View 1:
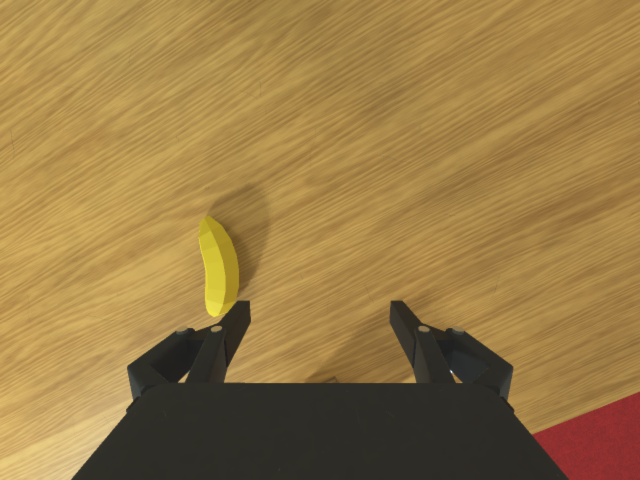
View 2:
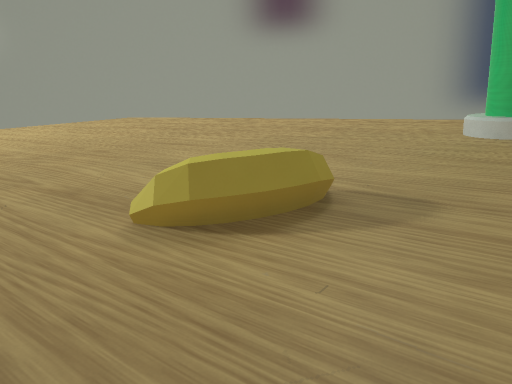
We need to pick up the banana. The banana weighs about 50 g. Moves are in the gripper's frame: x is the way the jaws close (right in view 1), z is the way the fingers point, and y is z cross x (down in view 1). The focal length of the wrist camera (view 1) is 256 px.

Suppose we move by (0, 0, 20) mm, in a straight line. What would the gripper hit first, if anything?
Nothing
